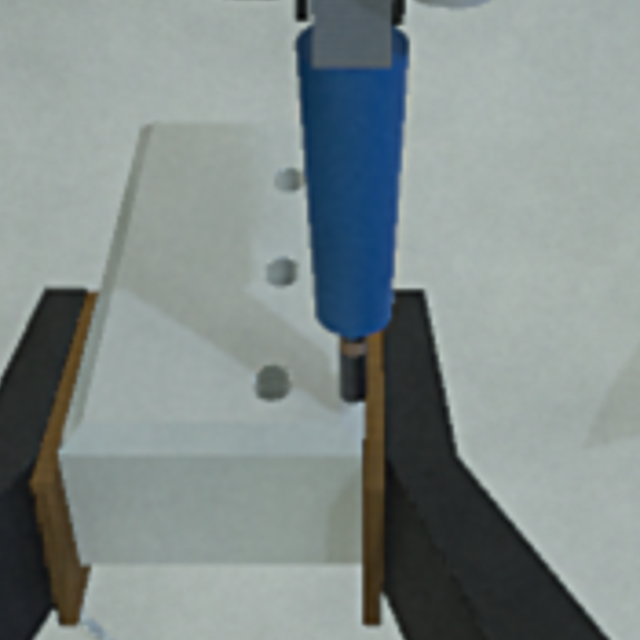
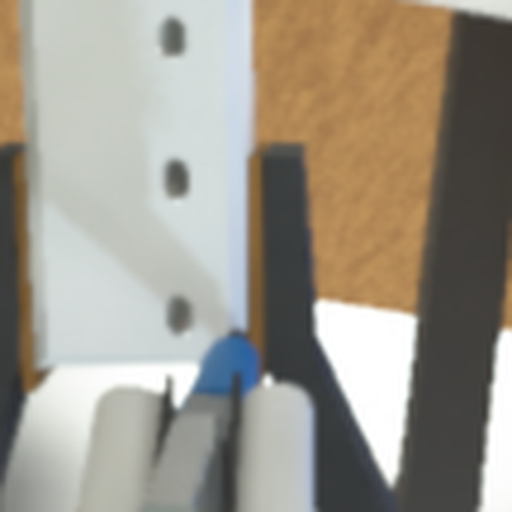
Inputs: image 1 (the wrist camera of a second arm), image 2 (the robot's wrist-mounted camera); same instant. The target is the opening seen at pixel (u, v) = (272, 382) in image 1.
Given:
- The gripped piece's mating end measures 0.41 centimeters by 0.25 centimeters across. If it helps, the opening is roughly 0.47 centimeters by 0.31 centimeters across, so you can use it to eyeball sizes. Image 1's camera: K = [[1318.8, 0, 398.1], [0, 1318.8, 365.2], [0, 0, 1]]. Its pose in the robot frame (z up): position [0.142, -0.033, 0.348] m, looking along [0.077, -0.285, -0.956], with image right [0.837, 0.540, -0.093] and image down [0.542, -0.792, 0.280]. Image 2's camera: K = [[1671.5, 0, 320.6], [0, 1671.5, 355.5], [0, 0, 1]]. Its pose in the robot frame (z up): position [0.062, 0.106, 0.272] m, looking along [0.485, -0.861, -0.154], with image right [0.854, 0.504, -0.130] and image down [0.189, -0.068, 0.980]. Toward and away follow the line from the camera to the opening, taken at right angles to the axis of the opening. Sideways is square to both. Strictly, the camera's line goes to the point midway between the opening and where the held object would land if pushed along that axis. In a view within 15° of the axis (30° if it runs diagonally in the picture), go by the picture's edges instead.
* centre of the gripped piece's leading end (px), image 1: [353, 388]
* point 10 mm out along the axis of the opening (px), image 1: [267, 292]
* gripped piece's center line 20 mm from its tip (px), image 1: [352, 190]
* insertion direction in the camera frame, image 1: [-0.02, 0.76, 0.65]
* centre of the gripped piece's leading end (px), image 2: [237, 344]
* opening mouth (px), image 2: [178, 315]
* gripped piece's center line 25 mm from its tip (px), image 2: [218, 406]
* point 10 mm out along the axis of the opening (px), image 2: [168, 336]
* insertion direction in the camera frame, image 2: [0.03, -0.26, 0.96]
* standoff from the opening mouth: 2 mm
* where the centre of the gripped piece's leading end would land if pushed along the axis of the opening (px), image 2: [238, 340]
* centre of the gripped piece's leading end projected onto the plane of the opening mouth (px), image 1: [353, 405]

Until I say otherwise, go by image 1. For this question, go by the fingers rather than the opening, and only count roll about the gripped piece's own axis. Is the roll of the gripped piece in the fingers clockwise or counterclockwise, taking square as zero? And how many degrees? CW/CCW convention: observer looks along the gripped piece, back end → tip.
Unclear from this view: probably between 12° clockwise and 16° counterclockwise. I'd look again from closer, or from another side.

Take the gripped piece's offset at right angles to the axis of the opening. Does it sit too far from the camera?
No.

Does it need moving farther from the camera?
Yes.

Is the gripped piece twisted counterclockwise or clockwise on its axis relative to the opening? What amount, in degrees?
Can't tell exactly from this view: somewhere between 13° clockwise and 15° counterclockwise. A closer look or another angle would help.
